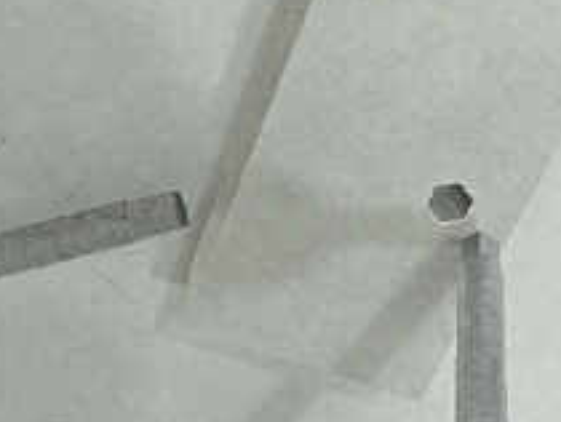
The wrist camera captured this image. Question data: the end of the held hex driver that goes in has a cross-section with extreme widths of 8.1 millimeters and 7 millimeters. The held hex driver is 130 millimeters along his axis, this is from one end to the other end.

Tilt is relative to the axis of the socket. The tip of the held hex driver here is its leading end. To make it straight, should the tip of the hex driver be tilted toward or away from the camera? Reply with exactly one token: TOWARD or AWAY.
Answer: TOWARD
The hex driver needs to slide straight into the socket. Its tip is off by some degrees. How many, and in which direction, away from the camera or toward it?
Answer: 5.8 degrees, away from the camera.
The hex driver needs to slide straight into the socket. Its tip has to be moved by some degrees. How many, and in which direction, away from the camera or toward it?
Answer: 5.8 degrees, toward the camera.
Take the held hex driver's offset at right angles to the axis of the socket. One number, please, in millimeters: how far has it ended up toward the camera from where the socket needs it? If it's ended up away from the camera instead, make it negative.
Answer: -5 mm
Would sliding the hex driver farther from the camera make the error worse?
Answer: Yes
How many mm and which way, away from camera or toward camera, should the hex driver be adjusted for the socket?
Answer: 5 mm toward the camera.
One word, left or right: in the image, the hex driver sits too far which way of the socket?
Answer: right
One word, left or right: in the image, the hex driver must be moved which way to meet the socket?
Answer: left
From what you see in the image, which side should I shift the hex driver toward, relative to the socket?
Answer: The left
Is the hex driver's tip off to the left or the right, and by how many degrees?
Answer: The right, 3.6°
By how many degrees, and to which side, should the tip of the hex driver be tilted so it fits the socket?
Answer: 3.6° to the left
